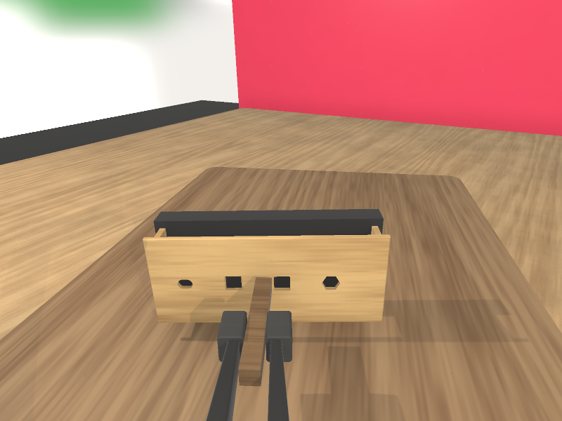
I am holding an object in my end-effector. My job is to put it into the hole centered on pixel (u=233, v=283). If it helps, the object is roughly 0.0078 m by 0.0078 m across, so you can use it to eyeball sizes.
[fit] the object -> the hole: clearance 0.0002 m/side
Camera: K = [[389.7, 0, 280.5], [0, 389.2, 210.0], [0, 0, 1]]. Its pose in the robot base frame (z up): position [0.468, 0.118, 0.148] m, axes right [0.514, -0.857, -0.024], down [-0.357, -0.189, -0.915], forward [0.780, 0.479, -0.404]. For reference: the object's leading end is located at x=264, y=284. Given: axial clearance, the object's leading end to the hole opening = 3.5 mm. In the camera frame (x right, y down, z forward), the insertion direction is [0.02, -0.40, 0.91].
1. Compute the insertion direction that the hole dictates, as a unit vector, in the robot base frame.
[0.87, 0.49, 0.00]
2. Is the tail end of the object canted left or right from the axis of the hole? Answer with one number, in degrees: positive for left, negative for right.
+1
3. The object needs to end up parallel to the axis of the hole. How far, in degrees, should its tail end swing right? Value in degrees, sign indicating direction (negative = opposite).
+1
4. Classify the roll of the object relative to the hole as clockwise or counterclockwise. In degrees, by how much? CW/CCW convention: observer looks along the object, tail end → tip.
1° clockwise
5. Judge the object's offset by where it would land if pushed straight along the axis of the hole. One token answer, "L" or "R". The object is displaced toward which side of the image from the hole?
R
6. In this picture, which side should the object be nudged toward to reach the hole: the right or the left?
It should be nudged toward the left.
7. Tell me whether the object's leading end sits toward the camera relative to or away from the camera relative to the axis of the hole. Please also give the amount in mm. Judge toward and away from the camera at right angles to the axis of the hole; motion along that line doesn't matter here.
5.3 mm toward
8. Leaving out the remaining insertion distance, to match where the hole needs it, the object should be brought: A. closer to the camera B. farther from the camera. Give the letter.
B
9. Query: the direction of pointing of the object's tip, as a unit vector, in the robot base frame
[0.88, 0.47, 0.00]
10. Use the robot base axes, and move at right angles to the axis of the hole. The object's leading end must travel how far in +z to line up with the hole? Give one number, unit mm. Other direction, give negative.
-2.2
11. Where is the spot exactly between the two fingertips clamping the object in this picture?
x=257, y=322
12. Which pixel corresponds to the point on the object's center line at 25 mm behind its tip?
x=258, y=317
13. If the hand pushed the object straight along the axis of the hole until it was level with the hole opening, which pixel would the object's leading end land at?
x=264, y=279
